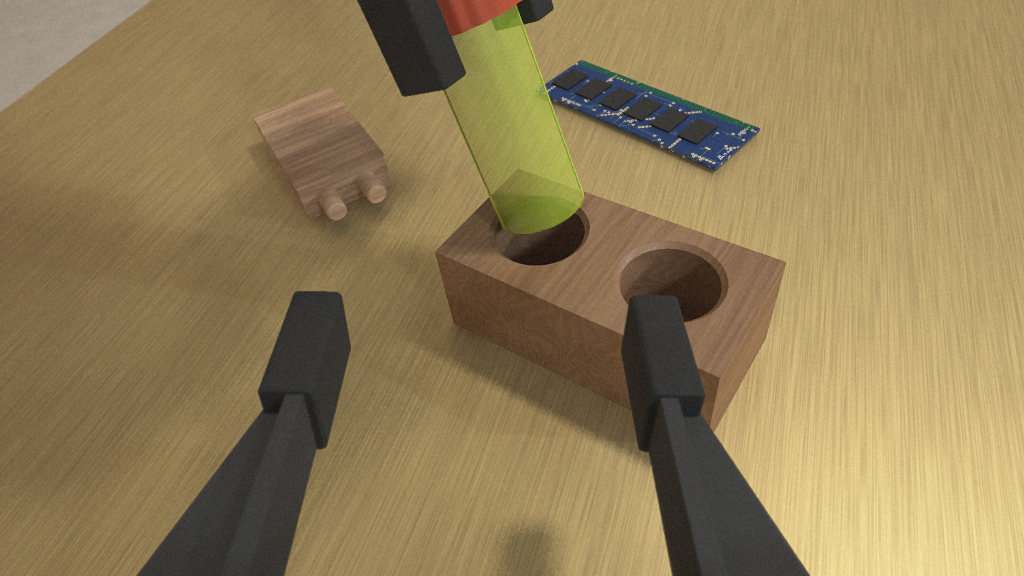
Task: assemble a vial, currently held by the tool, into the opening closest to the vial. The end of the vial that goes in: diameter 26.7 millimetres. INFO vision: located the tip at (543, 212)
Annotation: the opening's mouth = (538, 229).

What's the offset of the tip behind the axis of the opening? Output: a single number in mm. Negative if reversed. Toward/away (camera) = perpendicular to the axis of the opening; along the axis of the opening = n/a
+2.4

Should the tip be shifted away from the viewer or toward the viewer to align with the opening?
toward

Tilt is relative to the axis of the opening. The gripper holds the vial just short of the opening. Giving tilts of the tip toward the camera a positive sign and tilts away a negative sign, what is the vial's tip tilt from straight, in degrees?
+15.6°

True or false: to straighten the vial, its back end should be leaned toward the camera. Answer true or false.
true

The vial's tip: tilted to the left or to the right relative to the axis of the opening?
right

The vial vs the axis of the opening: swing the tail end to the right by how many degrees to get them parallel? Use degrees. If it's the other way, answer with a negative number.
+14.6
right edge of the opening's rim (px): (584, 224)
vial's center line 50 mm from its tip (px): (481, 55)
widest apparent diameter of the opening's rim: 91 px
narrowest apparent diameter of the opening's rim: 62 px
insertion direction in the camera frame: [0.10, 0.67, 0.74]
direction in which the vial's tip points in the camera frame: [0.36, 0.79, 0.50]
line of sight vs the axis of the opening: 47.1 degrees
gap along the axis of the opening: 4.5 mm
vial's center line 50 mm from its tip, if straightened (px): (529, 63)
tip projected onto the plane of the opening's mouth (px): (544, 223)
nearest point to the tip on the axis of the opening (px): (537, 218)
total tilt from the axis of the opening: 21.3 degrees
